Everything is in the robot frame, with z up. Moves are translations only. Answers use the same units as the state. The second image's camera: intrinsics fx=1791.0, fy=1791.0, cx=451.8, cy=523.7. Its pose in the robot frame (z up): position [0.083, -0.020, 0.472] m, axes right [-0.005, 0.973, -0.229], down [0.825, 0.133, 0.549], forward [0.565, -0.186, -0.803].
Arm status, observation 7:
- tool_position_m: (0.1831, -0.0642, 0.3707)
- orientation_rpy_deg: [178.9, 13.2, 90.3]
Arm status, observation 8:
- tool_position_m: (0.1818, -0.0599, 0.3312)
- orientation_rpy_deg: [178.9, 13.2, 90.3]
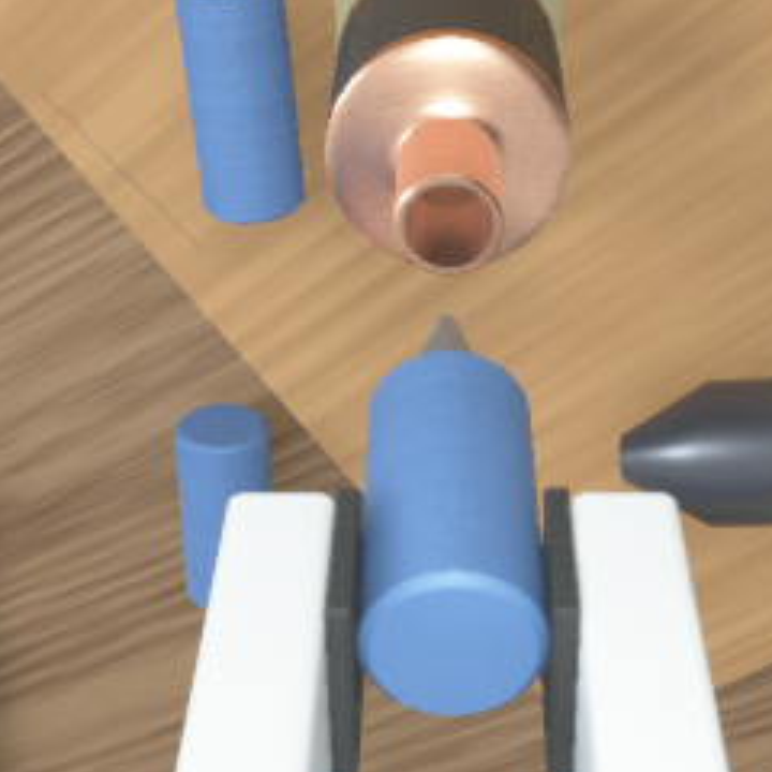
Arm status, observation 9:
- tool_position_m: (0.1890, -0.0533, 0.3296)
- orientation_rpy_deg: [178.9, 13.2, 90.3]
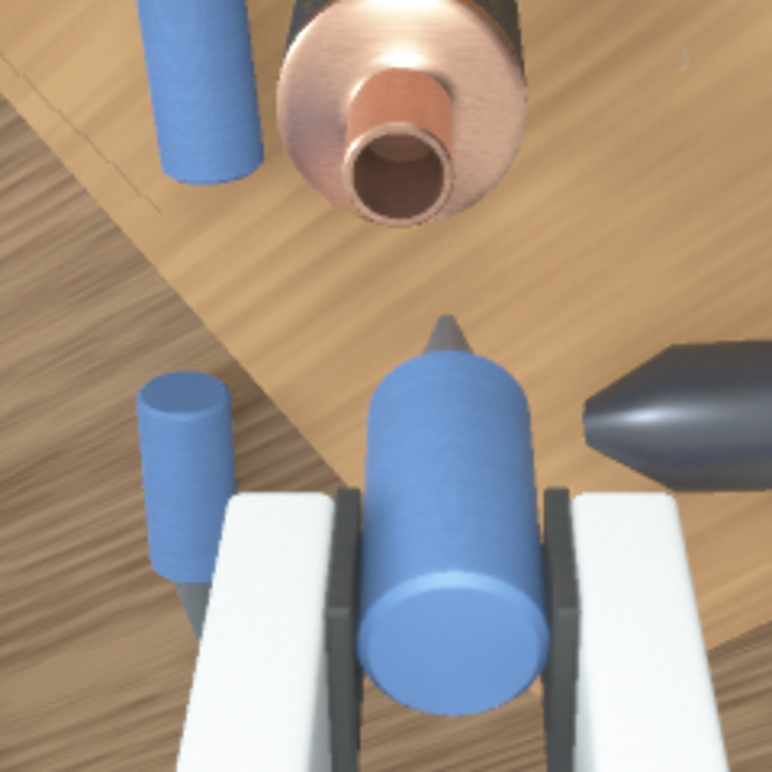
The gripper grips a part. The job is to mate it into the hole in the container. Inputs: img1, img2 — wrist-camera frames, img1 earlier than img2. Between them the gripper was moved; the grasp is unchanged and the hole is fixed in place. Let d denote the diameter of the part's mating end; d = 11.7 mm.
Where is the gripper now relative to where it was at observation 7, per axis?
(0.0059, 0.0109, -0.0411)

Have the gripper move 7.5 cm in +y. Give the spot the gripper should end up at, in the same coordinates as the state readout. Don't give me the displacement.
(0.1890, 0.0217, 0.3296)
